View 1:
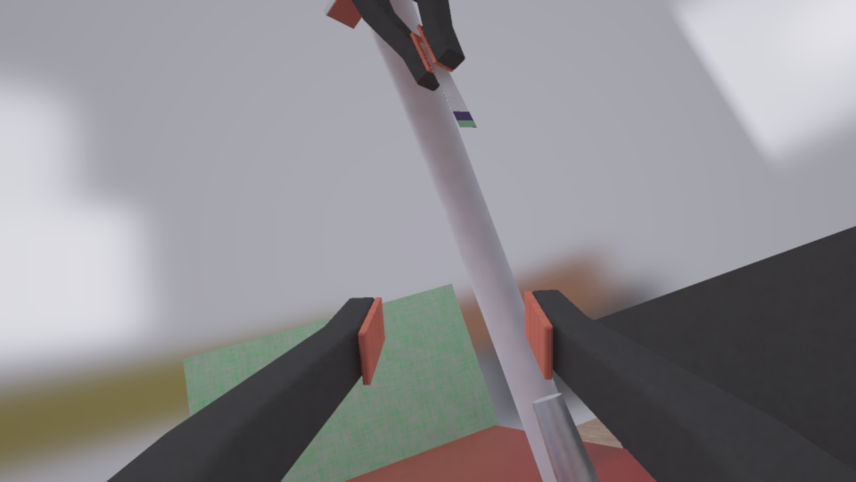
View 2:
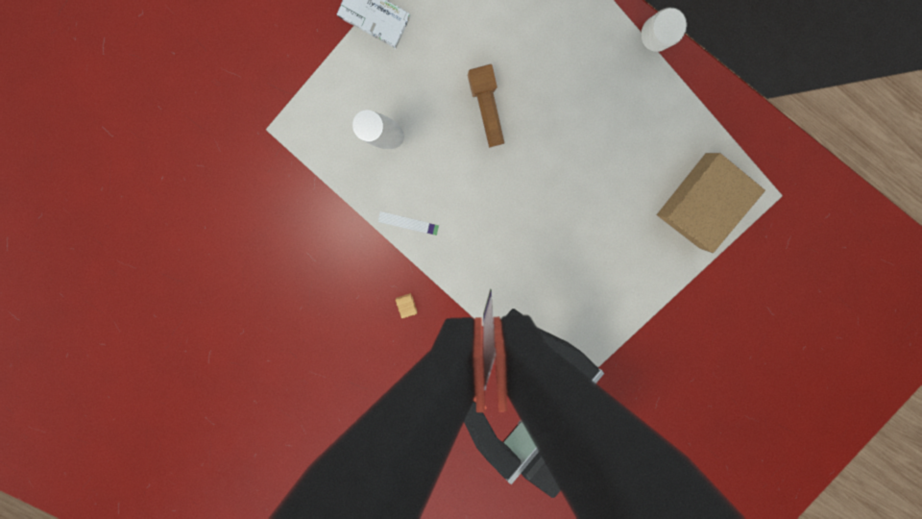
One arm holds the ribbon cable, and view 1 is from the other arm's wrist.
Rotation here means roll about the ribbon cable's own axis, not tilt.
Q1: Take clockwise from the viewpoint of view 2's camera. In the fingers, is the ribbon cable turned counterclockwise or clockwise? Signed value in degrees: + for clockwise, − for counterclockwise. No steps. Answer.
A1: 17.8
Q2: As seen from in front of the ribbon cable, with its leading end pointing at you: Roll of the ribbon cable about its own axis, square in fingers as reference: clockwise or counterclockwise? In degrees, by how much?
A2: 17.8° counterclockwise
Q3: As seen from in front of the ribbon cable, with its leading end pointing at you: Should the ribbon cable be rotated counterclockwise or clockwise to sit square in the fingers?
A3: clockwise
